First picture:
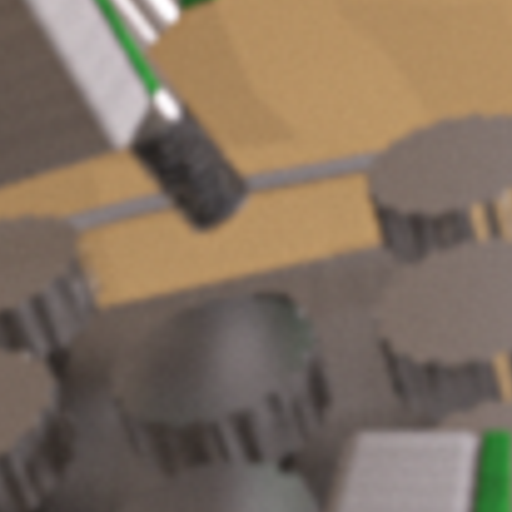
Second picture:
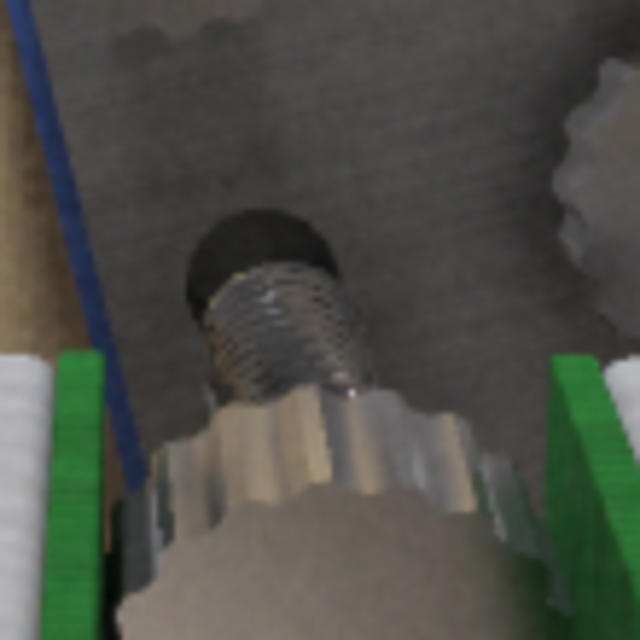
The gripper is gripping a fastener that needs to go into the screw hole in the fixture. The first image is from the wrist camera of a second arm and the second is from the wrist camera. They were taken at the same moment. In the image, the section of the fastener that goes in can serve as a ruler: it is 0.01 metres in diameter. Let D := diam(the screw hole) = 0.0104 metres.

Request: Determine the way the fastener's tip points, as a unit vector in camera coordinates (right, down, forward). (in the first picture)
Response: [0.51, 0.74, 0.43]
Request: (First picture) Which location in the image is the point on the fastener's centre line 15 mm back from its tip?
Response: (152,122)
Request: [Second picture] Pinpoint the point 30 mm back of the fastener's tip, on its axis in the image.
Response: (330,629)
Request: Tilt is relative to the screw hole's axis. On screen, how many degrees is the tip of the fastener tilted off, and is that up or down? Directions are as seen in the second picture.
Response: 19.8°, up
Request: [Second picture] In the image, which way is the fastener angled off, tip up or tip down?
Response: Tip up
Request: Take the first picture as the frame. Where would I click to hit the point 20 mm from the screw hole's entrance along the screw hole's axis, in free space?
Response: (215,191)
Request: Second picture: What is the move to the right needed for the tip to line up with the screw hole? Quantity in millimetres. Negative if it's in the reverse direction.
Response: 0
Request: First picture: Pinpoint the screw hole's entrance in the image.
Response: (256,315)
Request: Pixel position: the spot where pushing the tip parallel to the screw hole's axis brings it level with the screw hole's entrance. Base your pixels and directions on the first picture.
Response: (257,315)
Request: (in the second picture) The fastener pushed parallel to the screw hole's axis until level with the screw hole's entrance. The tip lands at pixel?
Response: (262,283)
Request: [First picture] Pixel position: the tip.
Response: (222,210)
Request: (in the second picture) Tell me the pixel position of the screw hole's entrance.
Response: (263,285)
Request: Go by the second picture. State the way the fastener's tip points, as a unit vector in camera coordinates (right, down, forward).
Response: [-0.01, -0.38, 0.93]
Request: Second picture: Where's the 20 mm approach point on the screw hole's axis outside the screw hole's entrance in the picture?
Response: (285,341)
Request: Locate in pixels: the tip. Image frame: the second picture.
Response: (280,330)
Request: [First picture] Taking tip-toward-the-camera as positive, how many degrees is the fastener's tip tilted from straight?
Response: 7.7 degrees
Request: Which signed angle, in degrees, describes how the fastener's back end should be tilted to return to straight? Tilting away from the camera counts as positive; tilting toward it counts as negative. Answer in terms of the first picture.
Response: -7.7°
